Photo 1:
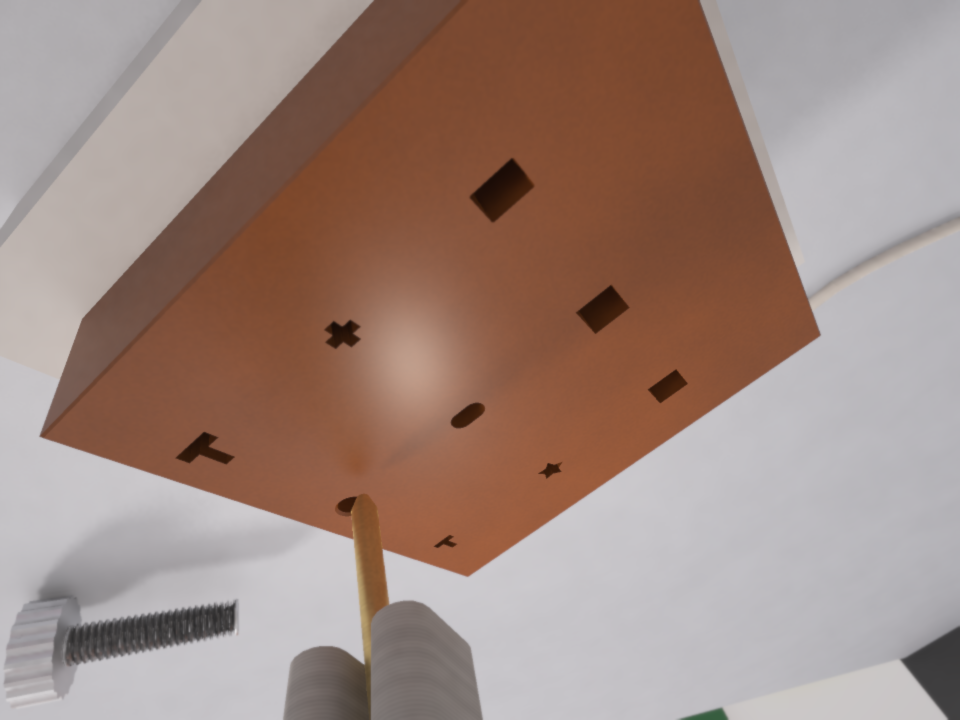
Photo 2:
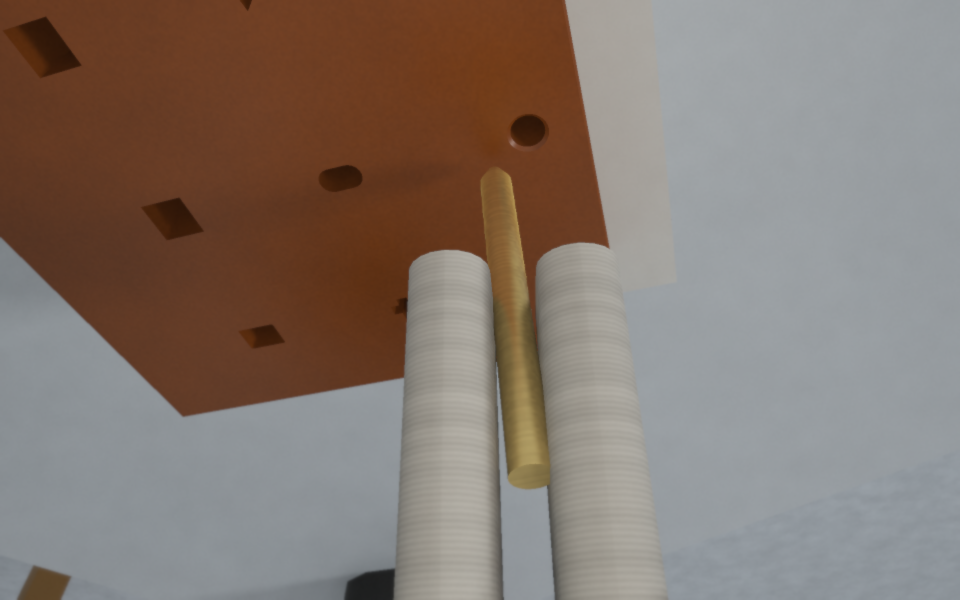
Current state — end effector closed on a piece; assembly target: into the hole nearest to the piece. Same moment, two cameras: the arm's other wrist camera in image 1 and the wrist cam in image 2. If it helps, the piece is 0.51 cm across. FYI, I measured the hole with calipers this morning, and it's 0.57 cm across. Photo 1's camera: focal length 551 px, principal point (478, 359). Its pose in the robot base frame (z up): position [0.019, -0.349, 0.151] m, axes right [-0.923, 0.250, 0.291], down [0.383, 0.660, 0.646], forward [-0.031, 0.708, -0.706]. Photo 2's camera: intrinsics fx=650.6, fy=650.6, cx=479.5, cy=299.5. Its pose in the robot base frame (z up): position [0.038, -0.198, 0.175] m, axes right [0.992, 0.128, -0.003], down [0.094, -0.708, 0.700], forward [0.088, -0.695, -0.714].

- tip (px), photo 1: (362, 497)
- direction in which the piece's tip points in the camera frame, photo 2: [-0.05, -0.70, 0.71]
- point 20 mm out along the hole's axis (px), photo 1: (365, 595)
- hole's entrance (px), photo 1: (351, 506)
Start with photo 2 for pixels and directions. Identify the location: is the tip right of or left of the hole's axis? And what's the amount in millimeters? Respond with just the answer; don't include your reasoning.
left, 5.8 mm
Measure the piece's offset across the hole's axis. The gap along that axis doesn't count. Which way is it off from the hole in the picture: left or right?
Left
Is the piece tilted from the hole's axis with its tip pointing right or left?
left
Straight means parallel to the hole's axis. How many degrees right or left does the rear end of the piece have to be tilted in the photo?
3° left.
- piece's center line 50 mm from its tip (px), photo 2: (526, 427)
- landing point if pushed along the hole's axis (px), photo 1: (360, 483)
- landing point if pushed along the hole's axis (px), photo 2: (494, 161)
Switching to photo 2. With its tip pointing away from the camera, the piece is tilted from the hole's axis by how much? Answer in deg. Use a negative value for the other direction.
-1
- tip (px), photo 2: (494, 172)
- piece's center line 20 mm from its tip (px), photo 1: (373, 593)
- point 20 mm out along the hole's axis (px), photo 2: (534, 206)
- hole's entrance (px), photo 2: (527, 133)
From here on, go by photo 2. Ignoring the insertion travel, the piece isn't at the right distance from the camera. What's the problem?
It's too far from the camera.
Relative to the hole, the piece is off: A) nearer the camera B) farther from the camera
B
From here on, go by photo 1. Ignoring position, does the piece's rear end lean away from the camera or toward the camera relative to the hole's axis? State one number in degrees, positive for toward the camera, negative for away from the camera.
-1
